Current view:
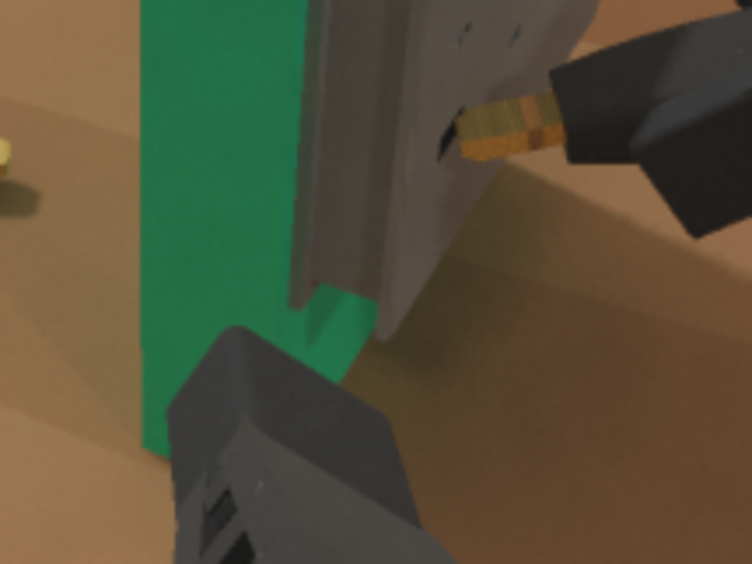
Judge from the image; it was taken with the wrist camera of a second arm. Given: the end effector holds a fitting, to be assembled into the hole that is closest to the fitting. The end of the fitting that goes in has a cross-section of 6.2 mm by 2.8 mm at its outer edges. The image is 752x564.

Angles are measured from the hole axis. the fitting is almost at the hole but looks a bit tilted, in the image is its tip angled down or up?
its tip is angled down.
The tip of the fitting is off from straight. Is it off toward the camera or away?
toward
